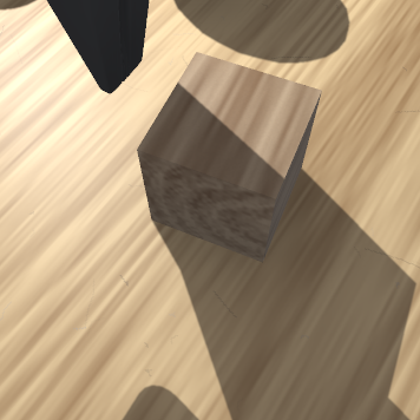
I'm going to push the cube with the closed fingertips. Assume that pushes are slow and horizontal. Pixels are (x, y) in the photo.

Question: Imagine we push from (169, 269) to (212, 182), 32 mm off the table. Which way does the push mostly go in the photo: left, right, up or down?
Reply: up

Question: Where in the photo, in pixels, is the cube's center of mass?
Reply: (230, 159)

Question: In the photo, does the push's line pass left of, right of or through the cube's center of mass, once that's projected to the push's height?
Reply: Through it

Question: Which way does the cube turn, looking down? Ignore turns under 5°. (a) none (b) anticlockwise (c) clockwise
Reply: a
